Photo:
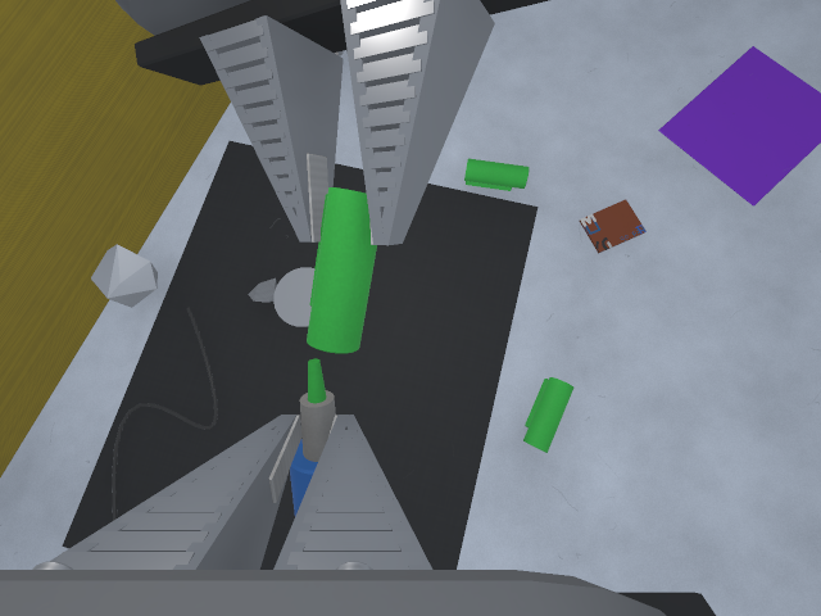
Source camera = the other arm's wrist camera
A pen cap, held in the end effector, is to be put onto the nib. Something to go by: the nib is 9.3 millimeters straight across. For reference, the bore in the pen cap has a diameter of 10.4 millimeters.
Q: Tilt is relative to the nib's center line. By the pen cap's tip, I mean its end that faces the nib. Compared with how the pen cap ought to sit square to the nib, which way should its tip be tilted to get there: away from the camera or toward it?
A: Away from the camera
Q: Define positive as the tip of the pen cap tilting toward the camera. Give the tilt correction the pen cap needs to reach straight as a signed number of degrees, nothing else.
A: -4
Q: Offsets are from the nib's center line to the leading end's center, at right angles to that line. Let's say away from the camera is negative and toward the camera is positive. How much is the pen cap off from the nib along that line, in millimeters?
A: -5.6 mm
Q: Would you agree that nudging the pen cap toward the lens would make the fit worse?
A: No
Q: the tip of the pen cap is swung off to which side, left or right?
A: left
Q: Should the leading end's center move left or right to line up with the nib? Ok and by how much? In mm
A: Left, 5.0 mm
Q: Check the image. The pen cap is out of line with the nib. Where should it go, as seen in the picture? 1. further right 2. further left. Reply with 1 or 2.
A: 2
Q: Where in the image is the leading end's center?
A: [333, 344]
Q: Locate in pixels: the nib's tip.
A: [314, 361]
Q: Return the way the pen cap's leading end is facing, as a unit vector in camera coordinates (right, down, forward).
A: [-0.19, 0.96, 0.19]
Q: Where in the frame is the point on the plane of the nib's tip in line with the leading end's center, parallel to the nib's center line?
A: [333, 350]
